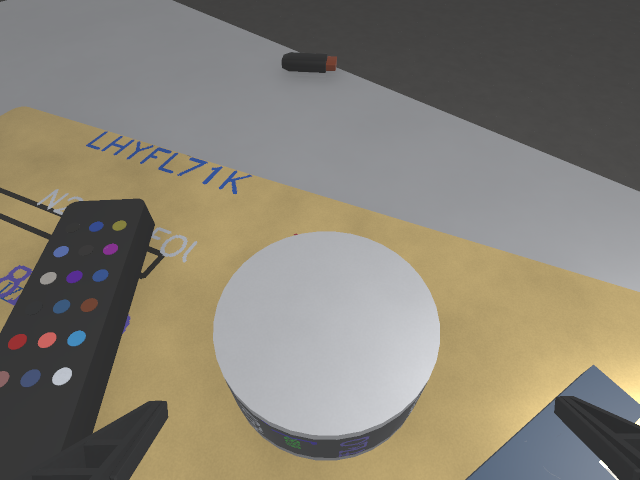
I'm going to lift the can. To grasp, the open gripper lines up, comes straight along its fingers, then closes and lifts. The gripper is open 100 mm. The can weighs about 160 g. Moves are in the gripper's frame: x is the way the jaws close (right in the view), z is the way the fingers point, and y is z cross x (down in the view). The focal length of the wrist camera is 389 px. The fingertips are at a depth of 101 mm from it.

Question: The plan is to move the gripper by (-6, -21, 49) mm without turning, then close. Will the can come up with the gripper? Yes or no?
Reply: No
